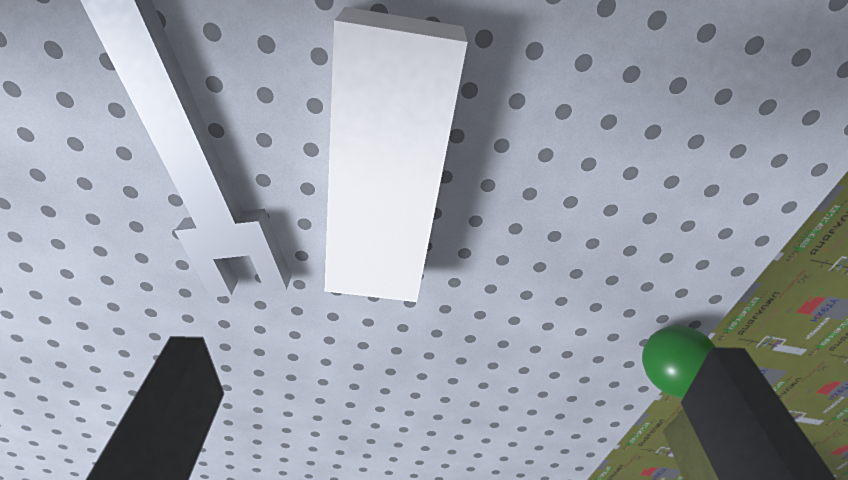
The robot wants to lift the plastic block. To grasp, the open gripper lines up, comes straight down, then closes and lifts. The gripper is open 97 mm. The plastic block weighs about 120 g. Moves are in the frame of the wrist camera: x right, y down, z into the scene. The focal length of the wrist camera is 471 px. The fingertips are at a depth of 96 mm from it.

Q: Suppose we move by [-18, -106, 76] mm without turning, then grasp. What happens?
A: It's held firmly, and lifts cleanly.

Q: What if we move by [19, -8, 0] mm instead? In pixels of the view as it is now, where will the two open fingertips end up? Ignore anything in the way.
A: [307, 322] and [784, 331]
